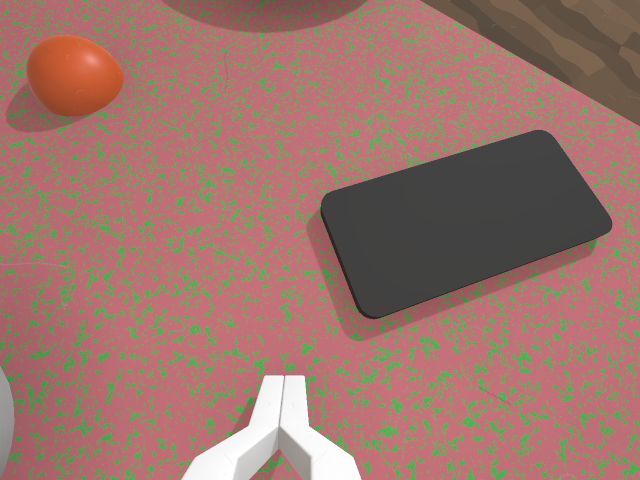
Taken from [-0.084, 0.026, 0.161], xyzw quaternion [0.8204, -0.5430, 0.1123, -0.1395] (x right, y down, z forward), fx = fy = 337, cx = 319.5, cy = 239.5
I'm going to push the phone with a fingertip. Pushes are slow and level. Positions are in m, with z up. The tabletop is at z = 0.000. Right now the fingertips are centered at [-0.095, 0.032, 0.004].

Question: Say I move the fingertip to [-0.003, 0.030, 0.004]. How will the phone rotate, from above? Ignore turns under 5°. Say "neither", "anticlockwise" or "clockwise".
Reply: clockwise

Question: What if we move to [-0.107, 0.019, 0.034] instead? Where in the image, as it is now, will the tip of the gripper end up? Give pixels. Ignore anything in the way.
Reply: [299, 445]
